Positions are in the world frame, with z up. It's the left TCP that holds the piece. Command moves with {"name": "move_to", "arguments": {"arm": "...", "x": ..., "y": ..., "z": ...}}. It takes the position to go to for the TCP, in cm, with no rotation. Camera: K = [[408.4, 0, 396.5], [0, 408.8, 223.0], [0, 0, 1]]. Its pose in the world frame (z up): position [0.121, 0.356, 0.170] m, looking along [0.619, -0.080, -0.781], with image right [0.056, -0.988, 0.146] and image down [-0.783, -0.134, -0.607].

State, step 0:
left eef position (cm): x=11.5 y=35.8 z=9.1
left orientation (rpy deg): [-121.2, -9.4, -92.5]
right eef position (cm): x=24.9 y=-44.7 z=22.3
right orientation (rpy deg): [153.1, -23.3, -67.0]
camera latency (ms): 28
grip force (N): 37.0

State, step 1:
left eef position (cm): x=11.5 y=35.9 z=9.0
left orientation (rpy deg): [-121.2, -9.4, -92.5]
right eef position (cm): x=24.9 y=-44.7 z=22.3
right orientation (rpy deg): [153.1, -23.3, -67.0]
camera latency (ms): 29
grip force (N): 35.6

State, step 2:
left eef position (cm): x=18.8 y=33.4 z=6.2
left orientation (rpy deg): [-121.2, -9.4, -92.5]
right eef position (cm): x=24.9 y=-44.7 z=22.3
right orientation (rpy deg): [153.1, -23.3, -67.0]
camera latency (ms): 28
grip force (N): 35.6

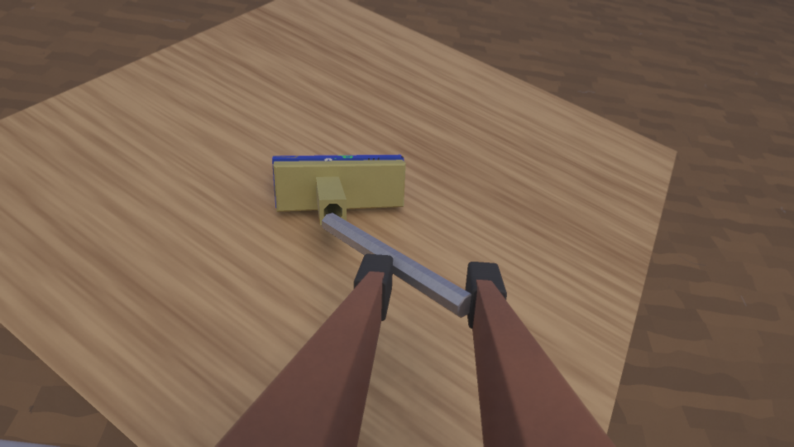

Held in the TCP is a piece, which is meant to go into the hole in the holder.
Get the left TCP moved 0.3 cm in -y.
{"name": "move_to", "arguments": {"arm": "left", "x": 18.8, "y": 33.1, "z": 6.2}}
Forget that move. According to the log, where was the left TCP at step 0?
x=11.5 y=35.8 z=9.1
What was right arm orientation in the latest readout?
[153.1, -23.3, -67.0]
